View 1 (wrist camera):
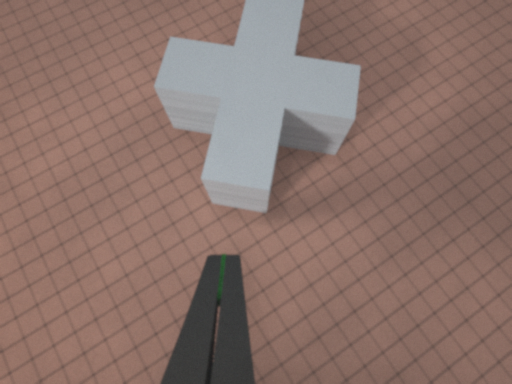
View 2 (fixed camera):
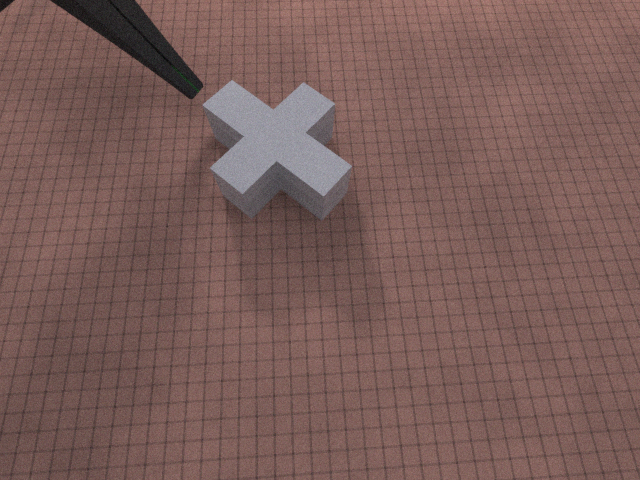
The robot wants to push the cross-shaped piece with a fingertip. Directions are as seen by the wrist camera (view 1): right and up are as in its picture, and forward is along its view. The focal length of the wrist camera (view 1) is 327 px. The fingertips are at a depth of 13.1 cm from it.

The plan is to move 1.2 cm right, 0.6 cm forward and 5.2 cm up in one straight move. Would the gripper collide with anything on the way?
Yes.

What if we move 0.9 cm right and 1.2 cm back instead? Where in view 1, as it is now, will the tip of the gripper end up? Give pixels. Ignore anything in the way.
(245, 264)
